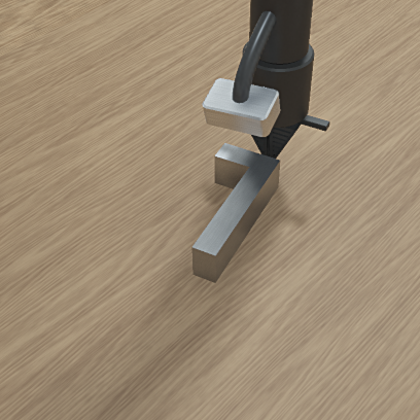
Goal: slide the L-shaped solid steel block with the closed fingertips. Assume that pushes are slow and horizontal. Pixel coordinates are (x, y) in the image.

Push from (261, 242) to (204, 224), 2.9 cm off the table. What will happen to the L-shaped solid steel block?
It slides, and turns clockwise by about 25° (seen from above).
